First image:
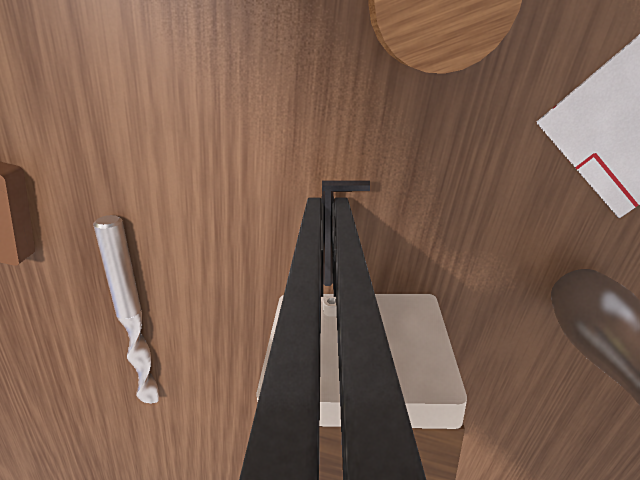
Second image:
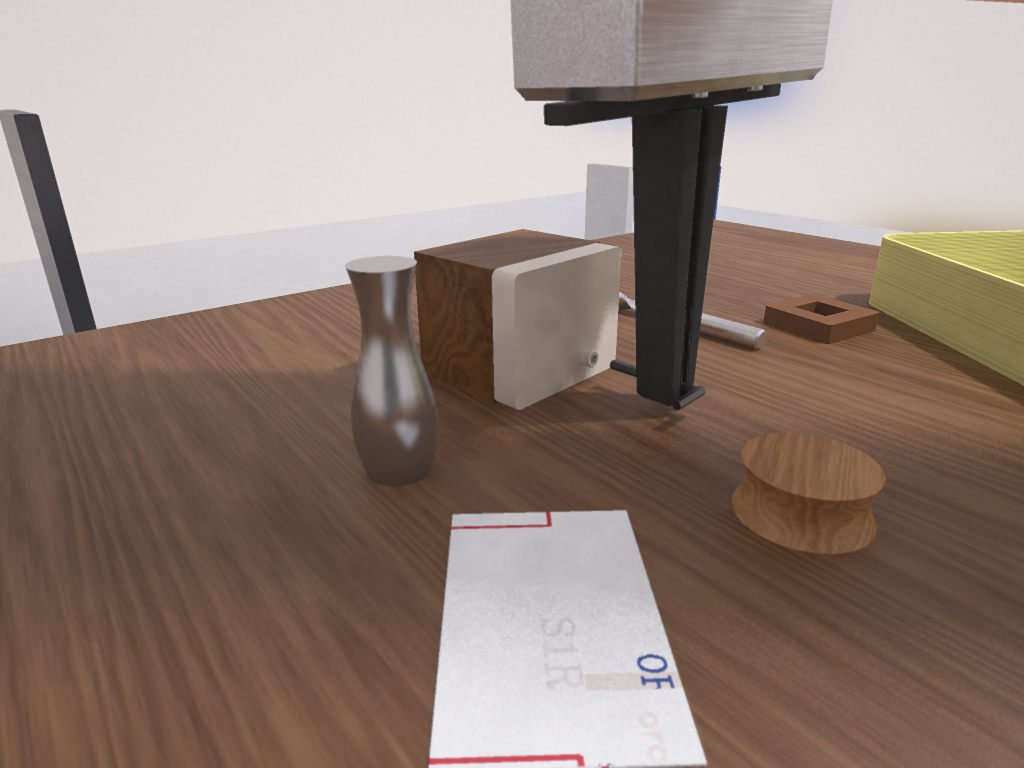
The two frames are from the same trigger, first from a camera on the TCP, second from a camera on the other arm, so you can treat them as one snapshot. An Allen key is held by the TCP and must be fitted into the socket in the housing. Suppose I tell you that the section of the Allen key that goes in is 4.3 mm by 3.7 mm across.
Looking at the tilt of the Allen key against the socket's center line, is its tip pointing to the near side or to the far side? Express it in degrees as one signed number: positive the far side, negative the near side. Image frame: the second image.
+2.2
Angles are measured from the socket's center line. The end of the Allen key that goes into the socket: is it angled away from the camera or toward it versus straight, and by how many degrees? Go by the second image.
Away from the camera, 2.2°
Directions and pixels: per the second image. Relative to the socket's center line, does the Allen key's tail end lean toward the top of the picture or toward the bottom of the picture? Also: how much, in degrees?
down, 0.9°
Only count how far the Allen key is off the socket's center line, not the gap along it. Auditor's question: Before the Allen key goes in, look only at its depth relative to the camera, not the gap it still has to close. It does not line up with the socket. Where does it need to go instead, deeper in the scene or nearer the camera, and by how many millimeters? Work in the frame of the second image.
Nearer the camera, 1 mm
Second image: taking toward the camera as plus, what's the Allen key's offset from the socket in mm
-1 mm
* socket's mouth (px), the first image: (331, 300)
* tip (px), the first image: (327, 283)
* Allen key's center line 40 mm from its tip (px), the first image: (327, 193)
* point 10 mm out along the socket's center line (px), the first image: (331, 281)
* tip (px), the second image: (612, 363)
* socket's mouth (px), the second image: (593, 359)
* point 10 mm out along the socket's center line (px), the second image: (612, 365)
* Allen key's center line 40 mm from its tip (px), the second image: (691, 390)
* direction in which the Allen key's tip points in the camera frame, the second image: [-0.69, -0.28, 0.66]
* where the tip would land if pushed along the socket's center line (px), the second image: (595, 359)
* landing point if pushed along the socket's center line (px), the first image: (328, 300)
